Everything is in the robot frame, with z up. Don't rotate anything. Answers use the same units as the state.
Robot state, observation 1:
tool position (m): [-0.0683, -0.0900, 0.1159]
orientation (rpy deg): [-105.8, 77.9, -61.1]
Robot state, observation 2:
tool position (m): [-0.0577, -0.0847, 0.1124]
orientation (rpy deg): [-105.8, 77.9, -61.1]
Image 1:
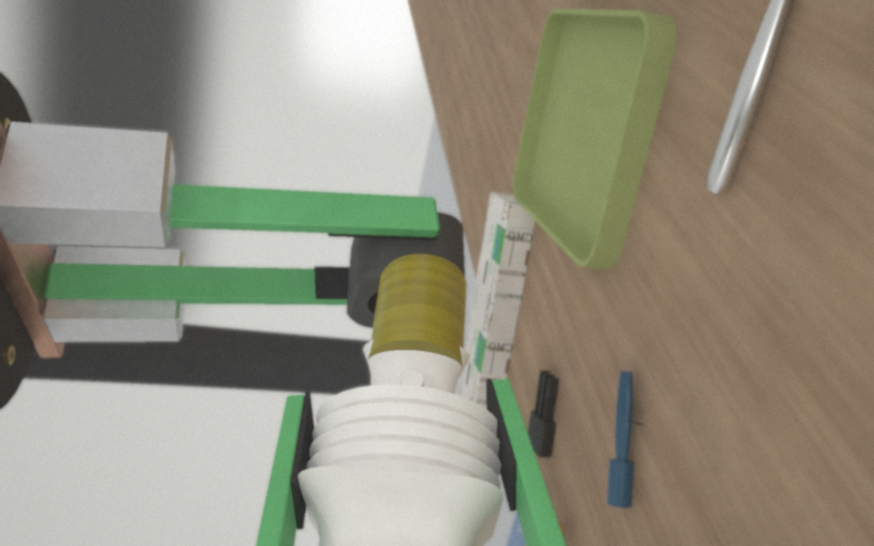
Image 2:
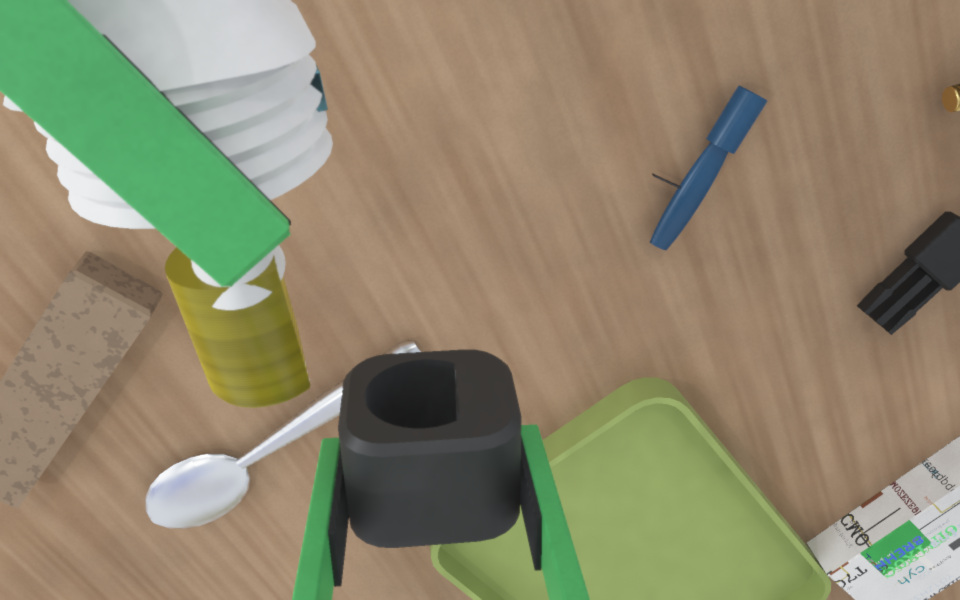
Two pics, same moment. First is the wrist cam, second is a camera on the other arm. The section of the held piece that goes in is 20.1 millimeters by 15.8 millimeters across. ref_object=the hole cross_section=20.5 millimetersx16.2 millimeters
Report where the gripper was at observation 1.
[-0.0683, -0.0900, 0.1159]
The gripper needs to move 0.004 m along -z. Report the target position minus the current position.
[0.0000, 0.0000, -0.0040]
